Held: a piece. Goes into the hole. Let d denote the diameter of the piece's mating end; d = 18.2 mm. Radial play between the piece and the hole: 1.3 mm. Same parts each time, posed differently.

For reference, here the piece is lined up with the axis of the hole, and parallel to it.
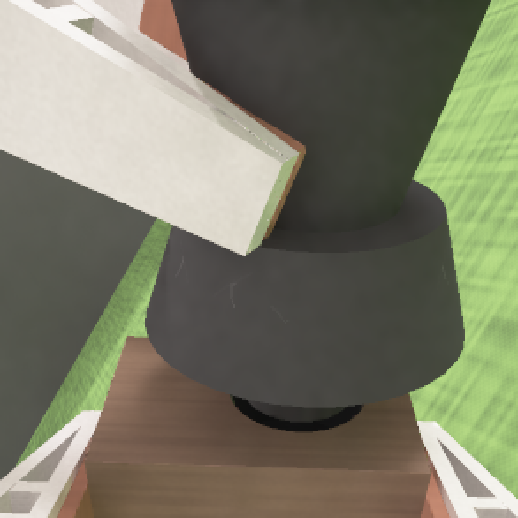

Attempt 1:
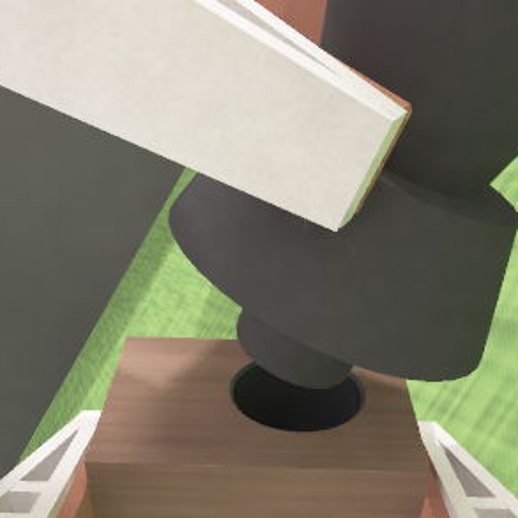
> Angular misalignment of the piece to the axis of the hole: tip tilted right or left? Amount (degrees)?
Left, 21.0 degrees
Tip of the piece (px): [290, 351]
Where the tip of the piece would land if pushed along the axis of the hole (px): [287, 401]

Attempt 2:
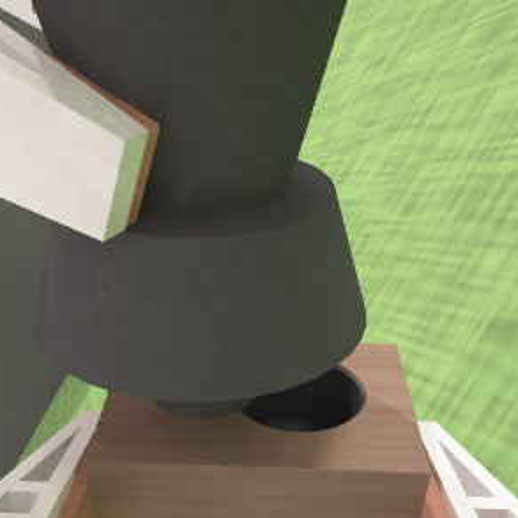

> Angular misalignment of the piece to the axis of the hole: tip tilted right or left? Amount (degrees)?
Right, 0.2 degrees

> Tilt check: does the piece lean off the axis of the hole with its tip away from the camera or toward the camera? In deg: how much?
Toward, 0.1 degrees
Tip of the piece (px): [203, 385]
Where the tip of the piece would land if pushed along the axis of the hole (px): [204, 400]
